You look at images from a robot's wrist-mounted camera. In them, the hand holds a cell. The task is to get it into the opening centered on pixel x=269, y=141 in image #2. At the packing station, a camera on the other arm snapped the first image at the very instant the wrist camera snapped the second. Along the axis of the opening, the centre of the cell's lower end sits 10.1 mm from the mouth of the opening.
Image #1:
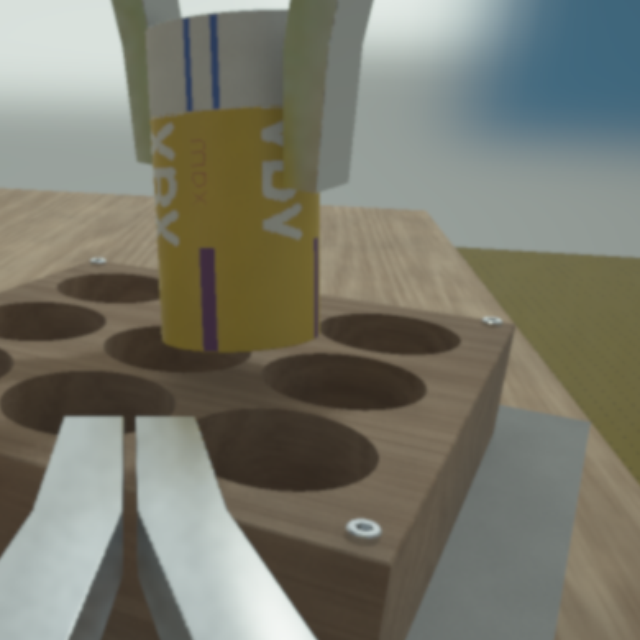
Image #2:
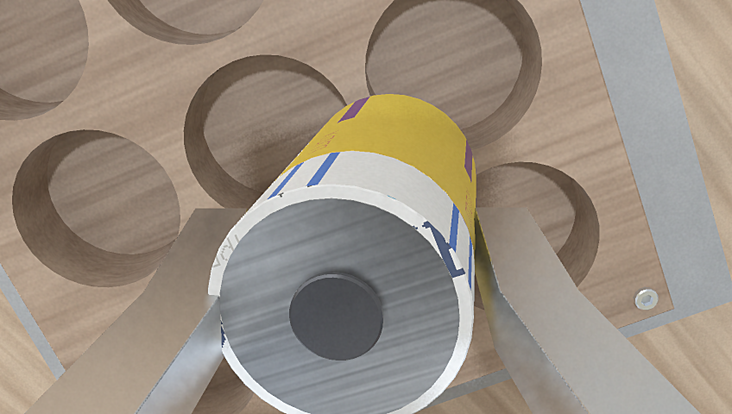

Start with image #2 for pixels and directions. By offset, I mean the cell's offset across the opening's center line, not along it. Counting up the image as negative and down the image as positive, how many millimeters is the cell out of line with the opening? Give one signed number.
+4.7 mm

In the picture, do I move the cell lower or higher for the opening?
Move it higher in the picture.

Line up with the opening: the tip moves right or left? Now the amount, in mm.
24.8 mm left

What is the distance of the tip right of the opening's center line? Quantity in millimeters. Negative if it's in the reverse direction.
24.8

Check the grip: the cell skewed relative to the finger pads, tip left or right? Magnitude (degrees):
8 degrees right
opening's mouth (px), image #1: [177, 347]
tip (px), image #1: [240, 336]
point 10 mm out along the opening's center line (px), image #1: [179, 306]
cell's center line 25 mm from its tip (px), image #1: [236, 215]
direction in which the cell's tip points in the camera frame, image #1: [0.06, 0.96, 0.28]
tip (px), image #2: [391, 177]
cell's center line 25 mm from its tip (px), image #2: [375, 218]
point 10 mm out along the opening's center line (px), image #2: [264, 153]
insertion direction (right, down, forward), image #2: [-0.01, -0.32, 0.95]
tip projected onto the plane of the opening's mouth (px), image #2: [389, 163]
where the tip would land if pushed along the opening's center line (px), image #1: [236, 381]

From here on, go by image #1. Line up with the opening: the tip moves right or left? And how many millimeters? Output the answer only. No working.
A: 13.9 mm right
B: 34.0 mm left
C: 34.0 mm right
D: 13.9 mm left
D

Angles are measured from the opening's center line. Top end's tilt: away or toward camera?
away

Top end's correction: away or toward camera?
toward
